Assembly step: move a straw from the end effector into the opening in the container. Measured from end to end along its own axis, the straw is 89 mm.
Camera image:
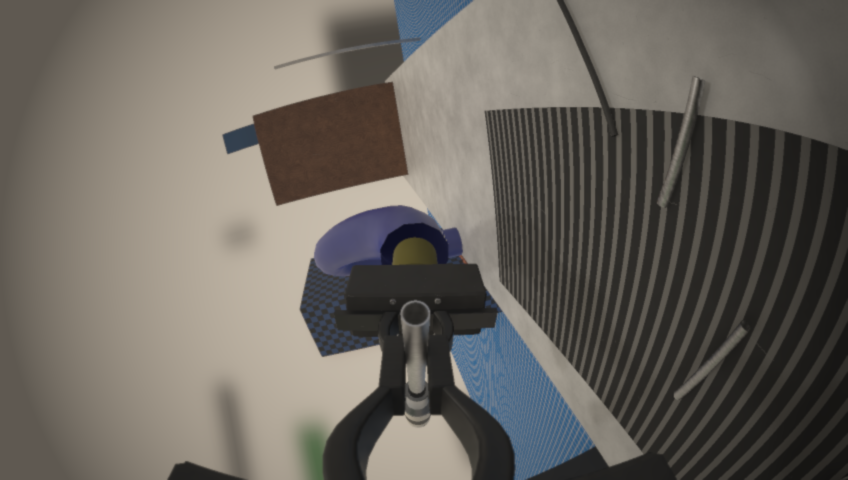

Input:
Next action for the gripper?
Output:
It's lined up and straight, so guide it straight in.
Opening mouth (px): (416, 389)
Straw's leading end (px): (416, 385)
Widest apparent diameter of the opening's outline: 18 px
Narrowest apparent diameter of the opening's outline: 17 px
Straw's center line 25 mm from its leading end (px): (416, 373)
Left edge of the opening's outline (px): (407, 389)
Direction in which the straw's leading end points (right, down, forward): [-0.02, 0.63, 0.78]
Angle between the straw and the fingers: 60 degrees

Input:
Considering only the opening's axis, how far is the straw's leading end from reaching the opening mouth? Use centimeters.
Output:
Can't tell exactly when looking along the axis: roughly 0.40 to 2.30 cm. A side view would settle it.
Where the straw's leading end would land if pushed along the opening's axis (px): (416, 389)
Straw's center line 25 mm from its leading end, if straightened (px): (416, 374)
